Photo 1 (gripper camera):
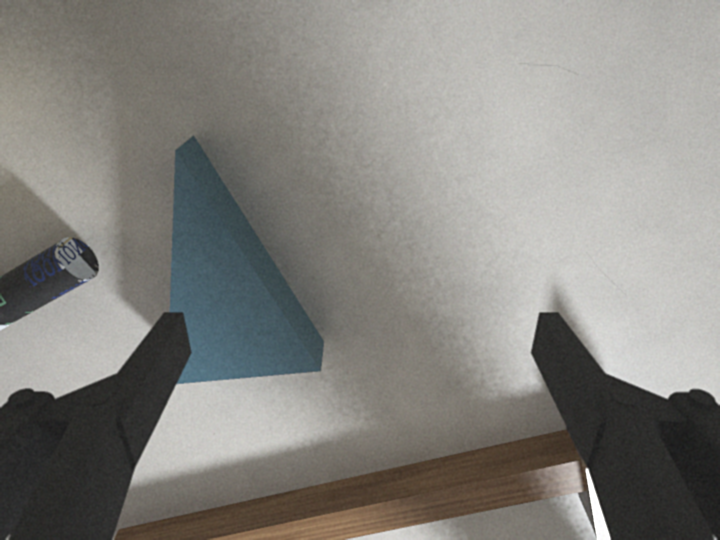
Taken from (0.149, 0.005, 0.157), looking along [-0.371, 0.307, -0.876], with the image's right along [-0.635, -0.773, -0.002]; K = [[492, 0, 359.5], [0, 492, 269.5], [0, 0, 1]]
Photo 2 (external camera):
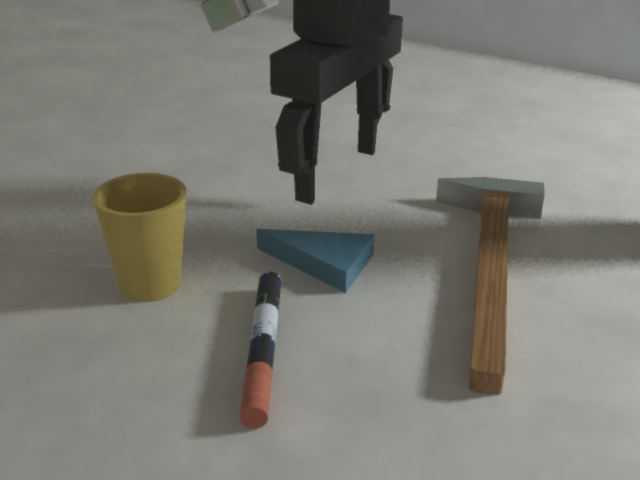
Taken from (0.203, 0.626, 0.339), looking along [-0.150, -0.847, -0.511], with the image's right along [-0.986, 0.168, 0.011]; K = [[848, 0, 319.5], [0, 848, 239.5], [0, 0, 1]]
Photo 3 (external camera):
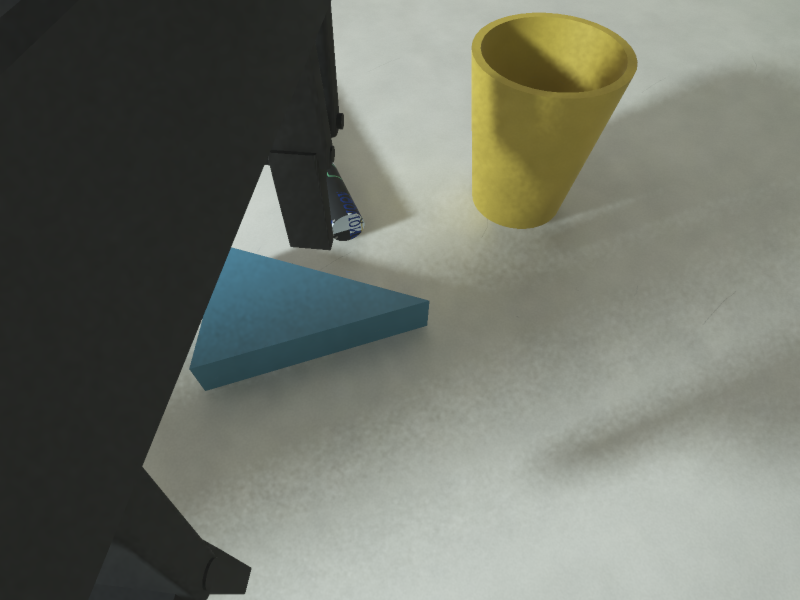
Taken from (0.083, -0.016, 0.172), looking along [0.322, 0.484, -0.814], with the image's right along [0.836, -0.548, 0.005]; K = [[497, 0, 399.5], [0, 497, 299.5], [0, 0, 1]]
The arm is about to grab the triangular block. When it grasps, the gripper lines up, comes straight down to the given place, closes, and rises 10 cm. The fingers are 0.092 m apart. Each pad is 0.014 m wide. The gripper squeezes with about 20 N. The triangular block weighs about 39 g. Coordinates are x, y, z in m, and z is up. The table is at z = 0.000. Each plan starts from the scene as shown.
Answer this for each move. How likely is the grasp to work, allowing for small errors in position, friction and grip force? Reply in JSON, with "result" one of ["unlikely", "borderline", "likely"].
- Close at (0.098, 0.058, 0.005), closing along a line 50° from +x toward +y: {"result": "unlikely"}
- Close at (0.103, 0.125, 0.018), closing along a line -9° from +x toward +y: {"result": "borderline"}
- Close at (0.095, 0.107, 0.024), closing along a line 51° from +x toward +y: {"result": "unlikely"}
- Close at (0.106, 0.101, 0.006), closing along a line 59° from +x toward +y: {"result": "likely"}
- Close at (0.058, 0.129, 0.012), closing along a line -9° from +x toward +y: {"result": "unlikely"}
